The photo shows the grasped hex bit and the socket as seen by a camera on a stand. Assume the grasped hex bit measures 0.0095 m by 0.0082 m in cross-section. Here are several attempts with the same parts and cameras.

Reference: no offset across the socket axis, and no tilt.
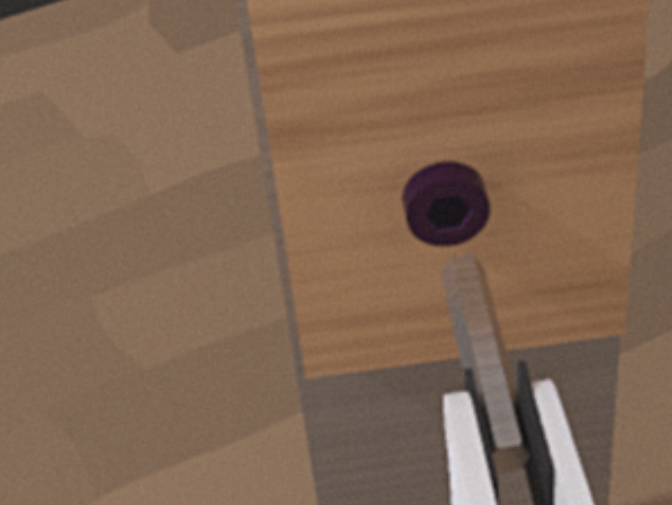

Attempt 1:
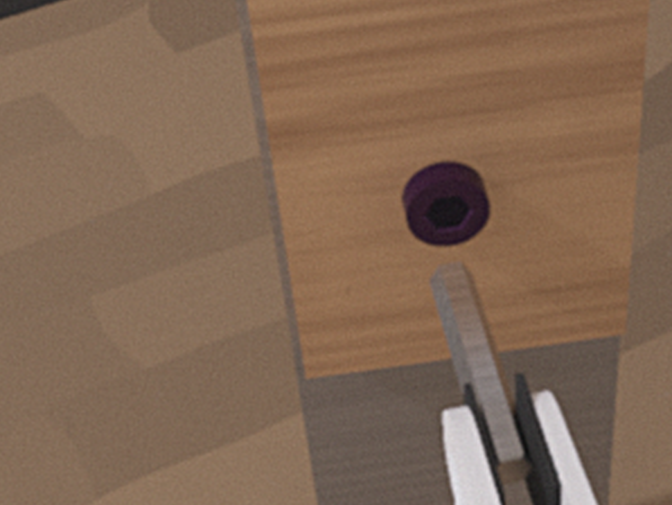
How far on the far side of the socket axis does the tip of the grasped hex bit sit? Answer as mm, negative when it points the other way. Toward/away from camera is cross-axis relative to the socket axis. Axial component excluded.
0.5

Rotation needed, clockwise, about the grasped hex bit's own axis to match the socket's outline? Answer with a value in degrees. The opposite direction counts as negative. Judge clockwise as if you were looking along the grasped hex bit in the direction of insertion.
0

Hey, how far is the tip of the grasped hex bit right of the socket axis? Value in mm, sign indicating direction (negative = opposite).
-2.8
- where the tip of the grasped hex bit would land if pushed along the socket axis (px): (436, 218)

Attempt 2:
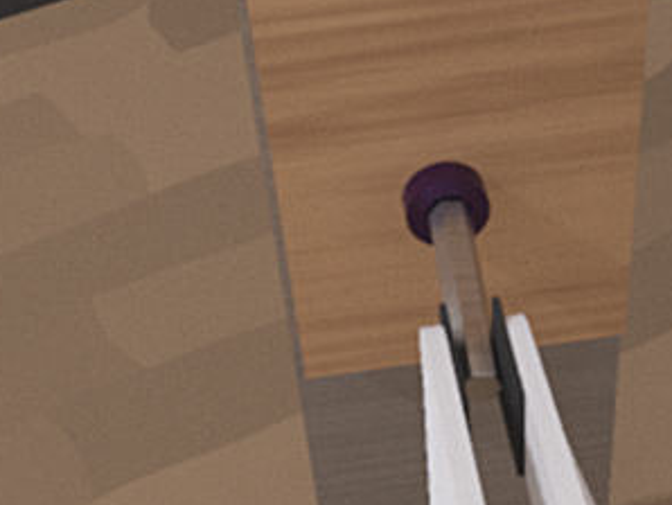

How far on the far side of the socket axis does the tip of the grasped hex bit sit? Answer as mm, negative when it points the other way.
-0.1

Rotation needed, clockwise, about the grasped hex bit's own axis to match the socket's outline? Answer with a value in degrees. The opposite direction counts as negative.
-8

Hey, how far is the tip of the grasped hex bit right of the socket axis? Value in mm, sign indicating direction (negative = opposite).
0.2
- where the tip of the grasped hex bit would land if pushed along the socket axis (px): (449, 213)

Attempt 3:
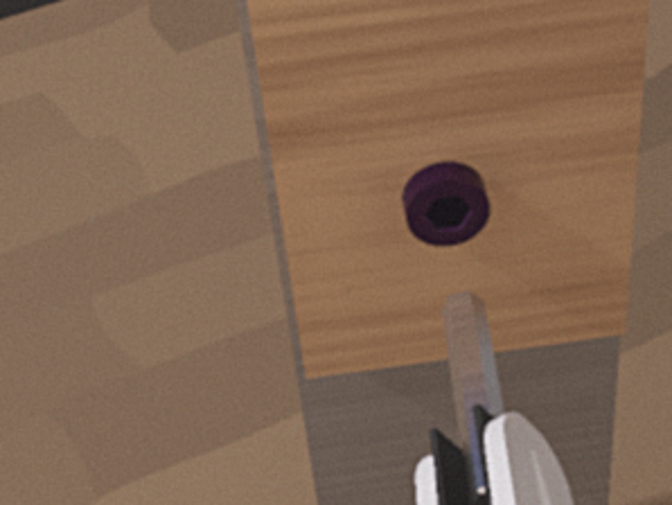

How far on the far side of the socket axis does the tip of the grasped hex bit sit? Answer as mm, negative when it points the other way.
7.1

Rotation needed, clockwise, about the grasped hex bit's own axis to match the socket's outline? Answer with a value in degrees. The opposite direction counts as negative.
11

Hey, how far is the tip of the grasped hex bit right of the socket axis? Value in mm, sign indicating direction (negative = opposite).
-1.7
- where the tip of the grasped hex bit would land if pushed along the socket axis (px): (446, 239)

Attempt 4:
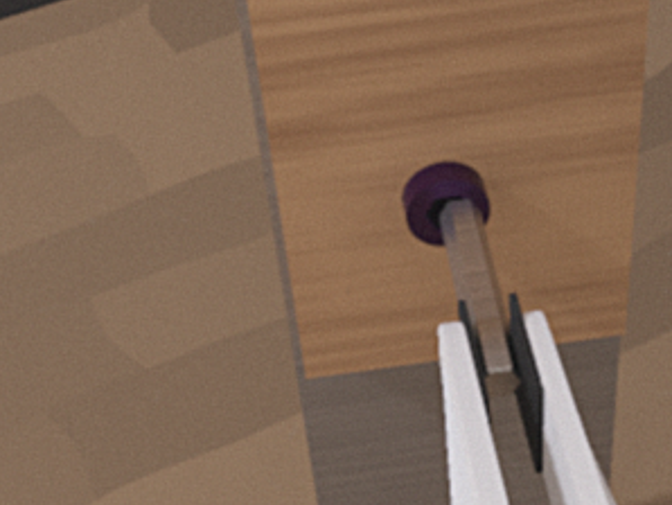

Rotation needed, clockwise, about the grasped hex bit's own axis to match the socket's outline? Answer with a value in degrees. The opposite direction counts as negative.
0

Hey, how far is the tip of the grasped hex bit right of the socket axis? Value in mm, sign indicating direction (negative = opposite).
2.5
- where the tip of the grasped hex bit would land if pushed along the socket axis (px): (459, 212)
